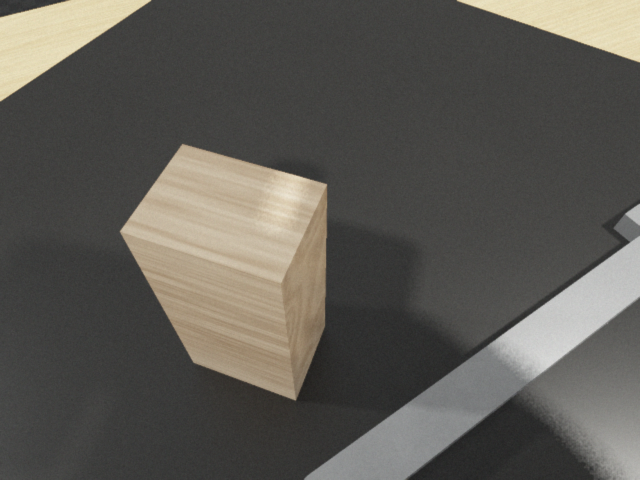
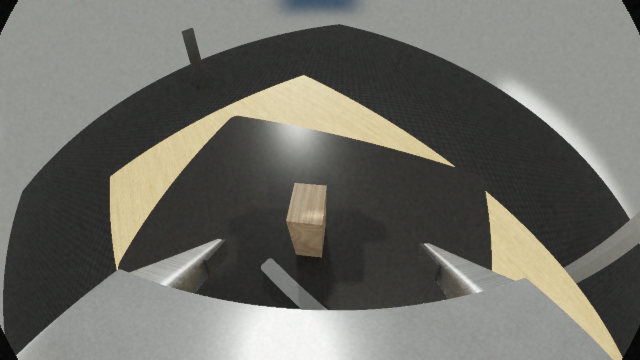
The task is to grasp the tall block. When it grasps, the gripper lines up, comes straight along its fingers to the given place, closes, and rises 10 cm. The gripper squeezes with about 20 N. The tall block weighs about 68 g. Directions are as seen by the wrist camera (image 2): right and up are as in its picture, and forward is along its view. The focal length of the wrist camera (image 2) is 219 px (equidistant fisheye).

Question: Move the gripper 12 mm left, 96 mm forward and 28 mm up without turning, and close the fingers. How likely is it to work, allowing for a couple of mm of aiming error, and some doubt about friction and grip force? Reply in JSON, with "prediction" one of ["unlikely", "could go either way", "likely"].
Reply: {"prediction": "could go either way"}
